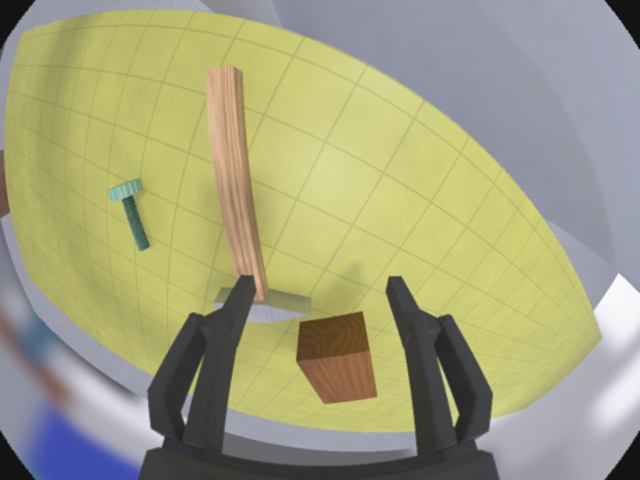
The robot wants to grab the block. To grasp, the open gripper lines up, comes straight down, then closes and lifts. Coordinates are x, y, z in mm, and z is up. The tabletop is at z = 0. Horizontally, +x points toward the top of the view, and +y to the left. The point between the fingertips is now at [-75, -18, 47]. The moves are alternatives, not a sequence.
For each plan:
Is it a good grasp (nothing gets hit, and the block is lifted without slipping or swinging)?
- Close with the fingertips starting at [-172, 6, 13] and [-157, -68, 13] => Yes.
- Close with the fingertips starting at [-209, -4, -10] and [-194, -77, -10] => No.
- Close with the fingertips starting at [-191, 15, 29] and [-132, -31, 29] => No.
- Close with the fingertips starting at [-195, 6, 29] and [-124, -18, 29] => No.
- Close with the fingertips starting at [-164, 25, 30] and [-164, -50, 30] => No.
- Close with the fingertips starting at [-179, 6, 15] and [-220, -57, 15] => No.
